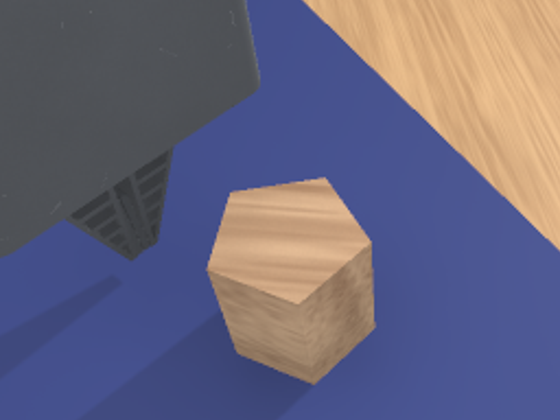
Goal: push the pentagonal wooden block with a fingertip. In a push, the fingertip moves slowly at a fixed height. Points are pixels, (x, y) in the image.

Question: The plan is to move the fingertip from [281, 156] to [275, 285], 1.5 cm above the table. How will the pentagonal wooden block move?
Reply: It slides, and turns counterclockwise by about 35° (seen from above).
